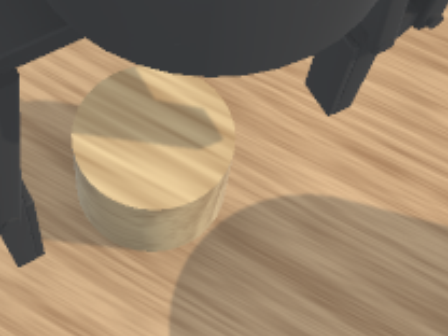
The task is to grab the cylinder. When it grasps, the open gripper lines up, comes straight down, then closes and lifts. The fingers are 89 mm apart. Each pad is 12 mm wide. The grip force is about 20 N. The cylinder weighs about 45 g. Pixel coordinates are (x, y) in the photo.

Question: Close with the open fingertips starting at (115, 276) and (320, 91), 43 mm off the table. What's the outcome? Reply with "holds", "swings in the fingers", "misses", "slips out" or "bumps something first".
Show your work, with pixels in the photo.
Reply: Way in: clear.
Between the pads: nothing. They close 8 mm short of it.
Answer: misses
